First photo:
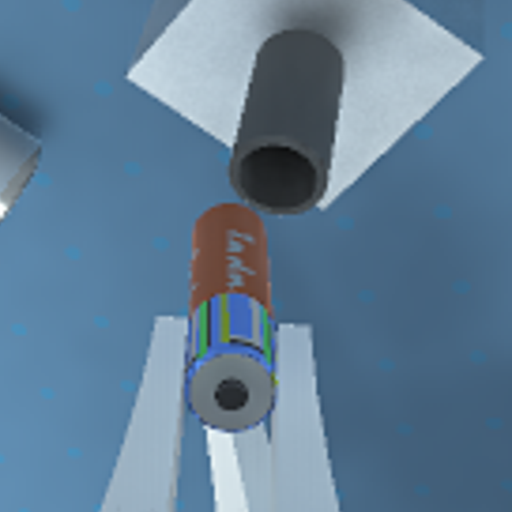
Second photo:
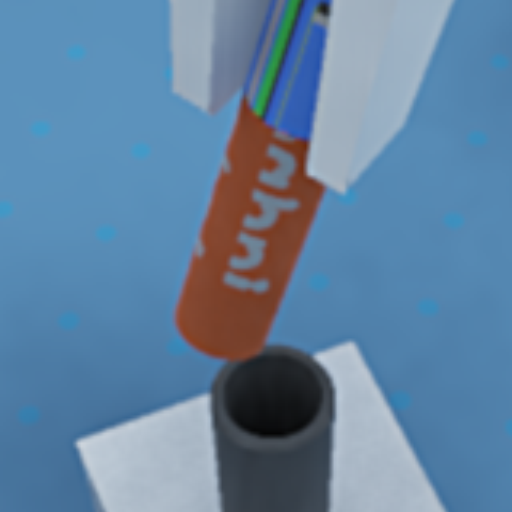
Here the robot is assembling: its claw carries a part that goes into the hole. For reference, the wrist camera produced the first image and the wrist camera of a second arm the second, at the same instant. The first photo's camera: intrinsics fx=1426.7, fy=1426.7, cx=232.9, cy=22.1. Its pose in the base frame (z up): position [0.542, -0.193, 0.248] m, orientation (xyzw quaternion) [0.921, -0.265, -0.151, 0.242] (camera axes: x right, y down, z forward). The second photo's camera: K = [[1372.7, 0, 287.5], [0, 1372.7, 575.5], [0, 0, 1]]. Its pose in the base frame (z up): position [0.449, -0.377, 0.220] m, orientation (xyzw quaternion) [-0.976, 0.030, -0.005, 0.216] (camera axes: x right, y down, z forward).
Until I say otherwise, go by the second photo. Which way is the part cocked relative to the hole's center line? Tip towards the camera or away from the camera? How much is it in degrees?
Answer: towards, 10 degrees
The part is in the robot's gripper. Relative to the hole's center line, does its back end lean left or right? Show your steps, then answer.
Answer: Tip at (220,327)
30 mm back along its center line: (300,99)
If it were straight, that would be at (204,131)
The difference has a component of 98.3 px right
At about 11.01 px/mm, that's 98.3 / 11.01 = 8.9 mm
Its back end leans asin(8.9 / 30) = 17° that way, so its tip points left
Final answer: right
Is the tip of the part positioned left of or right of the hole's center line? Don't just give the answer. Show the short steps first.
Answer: Tip at (220,327), hole at (272,395)
Gap along the axis ≈ 11.9 mm
Pushed straight in, it lands at (224,387)
Its miss has a component of 47.3 px left
Scale that way ≈ 8.56 px/mm
Offset = 47.3 / 8.56 = 5.5 mm
Final answer: left
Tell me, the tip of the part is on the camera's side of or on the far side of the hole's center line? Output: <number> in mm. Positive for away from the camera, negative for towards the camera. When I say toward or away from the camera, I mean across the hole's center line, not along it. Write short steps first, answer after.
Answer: The second photo: tip at (220,327), hole at (272,395)
The first photo: tip at (229,236), hole at (277,177)
Let g be the gap along the axis, d the offset away from the second photo's camera, and s the offset to the right in the second photo
s ≈ -5.5 mm
In the second photo it looks 7.5 mm out along the axis: 0.54 g + 0.84 d + 0.03 s = 7.5
In the first photo it looks 9.5 mm out along the axis: 0.63 g - 0.58 d - 0.52 s = 9.5
Solving: g = 11.9 mm, d = 1.5 mm
Final answer: +1.5
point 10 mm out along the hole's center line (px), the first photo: (268,221)
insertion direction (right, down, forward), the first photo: [0.15, -0.53, 0.84]
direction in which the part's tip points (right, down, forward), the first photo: [-0.01, -0.25, 0.97]
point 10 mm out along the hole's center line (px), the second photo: (271,346)
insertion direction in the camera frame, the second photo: [0.00, 0.42, 0.91]
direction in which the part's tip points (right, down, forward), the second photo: [-0.29, 0.56, 0.78]
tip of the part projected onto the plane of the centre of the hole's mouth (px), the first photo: (241,184)
